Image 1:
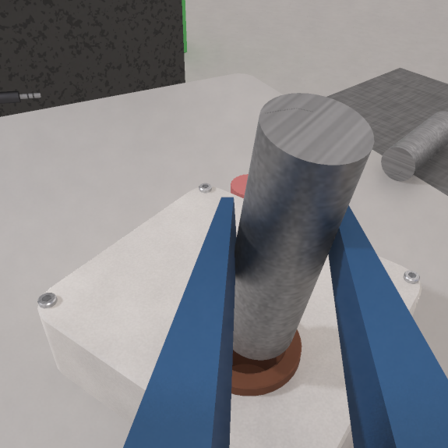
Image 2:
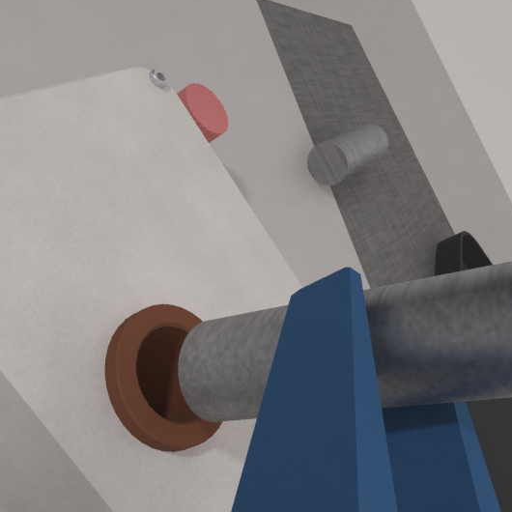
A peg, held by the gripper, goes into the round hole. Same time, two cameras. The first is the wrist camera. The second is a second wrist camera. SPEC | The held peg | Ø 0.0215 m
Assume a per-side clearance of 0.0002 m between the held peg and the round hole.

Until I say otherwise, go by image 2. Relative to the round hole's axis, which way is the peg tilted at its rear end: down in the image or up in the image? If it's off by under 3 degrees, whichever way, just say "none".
down
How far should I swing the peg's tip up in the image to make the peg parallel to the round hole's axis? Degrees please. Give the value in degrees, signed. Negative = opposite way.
-11
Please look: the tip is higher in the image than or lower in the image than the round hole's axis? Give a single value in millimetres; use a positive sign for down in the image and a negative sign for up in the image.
3
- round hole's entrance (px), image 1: [249, 341]
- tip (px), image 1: [257, 325]
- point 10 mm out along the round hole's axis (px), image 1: [250, 319]
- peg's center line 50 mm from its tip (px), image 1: [293, 205]
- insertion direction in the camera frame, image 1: [-0.06, 0.79, 0.61]
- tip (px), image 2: [215, 369]
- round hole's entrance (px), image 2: [179, 372]
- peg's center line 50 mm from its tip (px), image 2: [429, 339]
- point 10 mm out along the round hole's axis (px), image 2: [211, 358]
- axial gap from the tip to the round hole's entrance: 9 mm
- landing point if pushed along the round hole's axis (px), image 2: [185, 382]
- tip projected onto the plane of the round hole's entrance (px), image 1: [256, 345]
